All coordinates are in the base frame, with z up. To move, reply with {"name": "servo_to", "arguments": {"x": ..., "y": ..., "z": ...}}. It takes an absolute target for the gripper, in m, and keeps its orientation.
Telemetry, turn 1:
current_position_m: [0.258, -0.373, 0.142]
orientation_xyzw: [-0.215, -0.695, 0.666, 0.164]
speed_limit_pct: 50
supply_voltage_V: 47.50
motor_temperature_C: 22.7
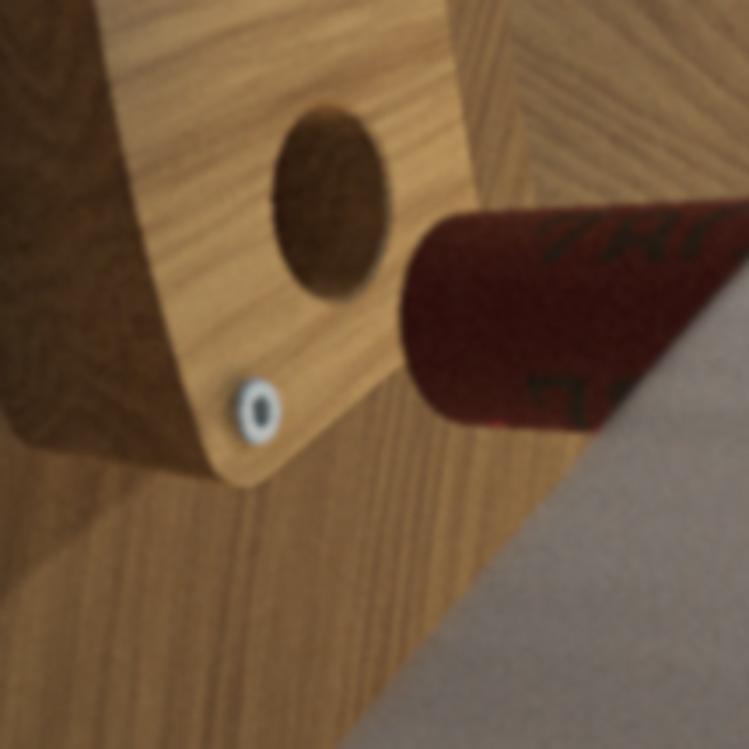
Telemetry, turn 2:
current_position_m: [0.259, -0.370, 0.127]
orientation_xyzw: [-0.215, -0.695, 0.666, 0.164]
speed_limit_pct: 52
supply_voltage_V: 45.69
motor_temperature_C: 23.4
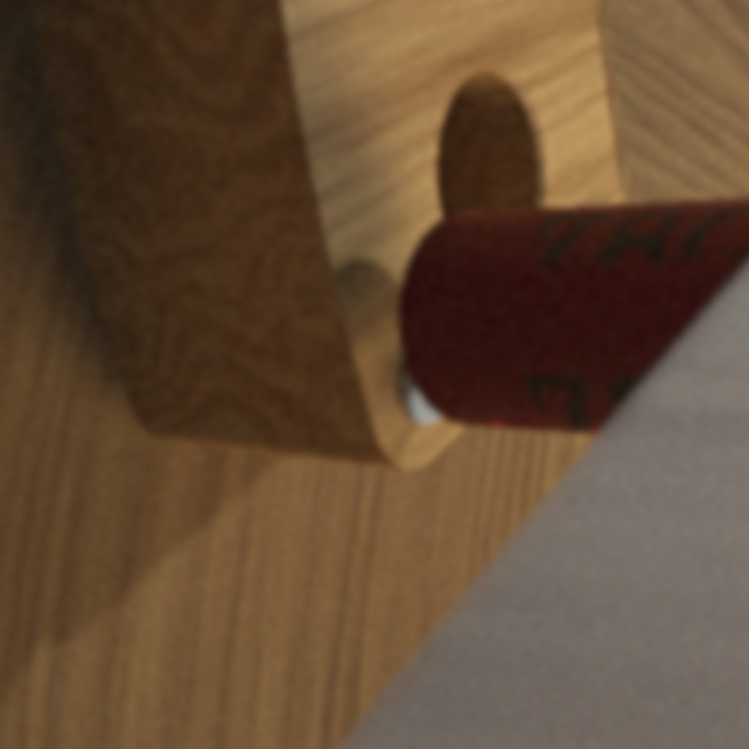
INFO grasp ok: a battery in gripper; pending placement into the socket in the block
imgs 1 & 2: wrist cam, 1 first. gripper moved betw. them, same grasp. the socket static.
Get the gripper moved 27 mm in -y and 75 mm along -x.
{"name": "servo_to", "arguments": {"x": 0.184, "y": -0.397, "z": 0.127}}
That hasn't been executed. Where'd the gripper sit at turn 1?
[0.258, -0.373, 0.142]
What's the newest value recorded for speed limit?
52%
